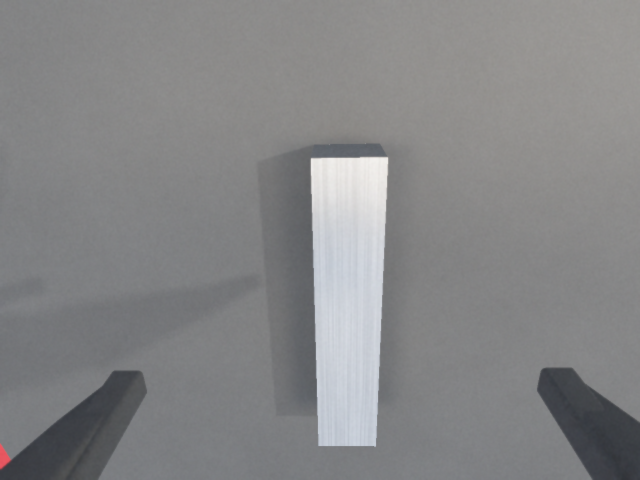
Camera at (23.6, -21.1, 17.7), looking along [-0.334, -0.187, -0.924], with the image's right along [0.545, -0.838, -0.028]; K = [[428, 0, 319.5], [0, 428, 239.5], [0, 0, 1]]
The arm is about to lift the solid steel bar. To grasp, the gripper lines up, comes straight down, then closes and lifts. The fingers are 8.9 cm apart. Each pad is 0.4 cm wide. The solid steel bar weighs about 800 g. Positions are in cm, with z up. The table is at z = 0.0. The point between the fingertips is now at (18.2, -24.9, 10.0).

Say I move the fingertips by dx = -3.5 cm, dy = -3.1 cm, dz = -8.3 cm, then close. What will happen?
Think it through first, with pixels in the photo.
Open fingertips: (251, 336) and (451, 334)
Their height above the table: 1.6 cm
Way in: clear.
The fingers overlap it by 1.2 cm from their tips.
Width at the pads: 2.6 cm
Once gripped, the pads press on it head-on.
Weight: about 800 g
Center of mass: (347, 305), 1.4 cm horizontally from the middle of where it's gripped
The pads can hold that.
Answer: It's held firmly, and lifts cleanly.

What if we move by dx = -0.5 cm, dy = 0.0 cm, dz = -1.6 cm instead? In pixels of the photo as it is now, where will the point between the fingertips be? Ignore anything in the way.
(328, 351)

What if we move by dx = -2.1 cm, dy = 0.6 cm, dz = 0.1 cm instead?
(266, 428)
